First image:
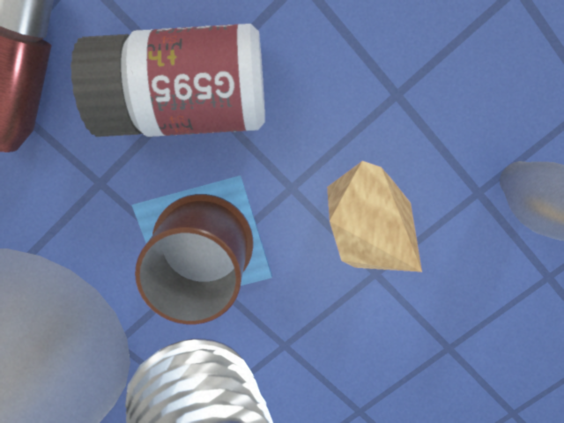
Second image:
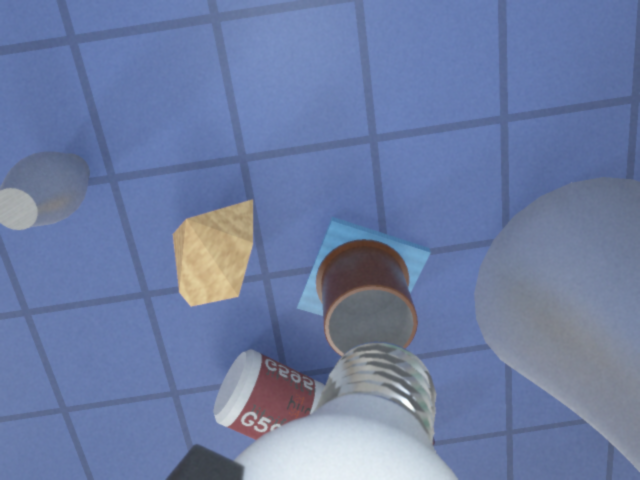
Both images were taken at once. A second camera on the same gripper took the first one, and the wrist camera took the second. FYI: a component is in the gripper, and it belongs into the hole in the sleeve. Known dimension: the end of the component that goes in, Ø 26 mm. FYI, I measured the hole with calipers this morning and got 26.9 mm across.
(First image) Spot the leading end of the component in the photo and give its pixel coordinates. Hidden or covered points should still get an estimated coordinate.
(190, 391)
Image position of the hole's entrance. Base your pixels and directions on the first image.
(187, 278)
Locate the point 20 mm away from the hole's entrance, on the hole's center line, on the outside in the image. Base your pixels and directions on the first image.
(172, 313)
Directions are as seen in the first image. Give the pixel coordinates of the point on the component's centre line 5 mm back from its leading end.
(193, 406)
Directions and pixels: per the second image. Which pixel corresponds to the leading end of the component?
(382, 388)
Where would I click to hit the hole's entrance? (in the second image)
(370, 326)
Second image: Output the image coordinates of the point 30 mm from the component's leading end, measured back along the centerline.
(363, 466)
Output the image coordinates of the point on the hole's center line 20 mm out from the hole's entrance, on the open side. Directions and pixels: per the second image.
(378, 367)
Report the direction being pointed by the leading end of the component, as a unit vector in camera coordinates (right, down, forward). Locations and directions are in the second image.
[0.23, -0.24, 0.94]
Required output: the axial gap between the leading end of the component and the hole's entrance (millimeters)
40 mm
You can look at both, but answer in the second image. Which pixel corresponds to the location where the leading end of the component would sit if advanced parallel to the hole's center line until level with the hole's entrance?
(365, 300)
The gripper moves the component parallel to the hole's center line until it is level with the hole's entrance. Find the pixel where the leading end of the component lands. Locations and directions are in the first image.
(215, 299)
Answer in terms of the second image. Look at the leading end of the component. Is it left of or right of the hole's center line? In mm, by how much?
0 mm
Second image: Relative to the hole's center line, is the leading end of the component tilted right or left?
Right
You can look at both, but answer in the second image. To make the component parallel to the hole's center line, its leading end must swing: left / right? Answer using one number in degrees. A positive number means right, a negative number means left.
-12
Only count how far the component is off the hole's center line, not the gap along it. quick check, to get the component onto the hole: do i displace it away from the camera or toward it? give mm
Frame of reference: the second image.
away from the camera, 10 mm
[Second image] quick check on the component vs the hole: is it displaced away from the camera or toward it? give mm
toward the camera, 10 mm
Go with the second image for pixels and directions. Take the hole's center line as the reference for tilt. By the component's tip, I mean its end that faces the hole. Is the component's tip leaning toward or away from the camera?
It's leaning away from the camera.
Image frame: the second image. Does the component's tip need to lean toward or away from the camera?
It needs to lean toward the camera.
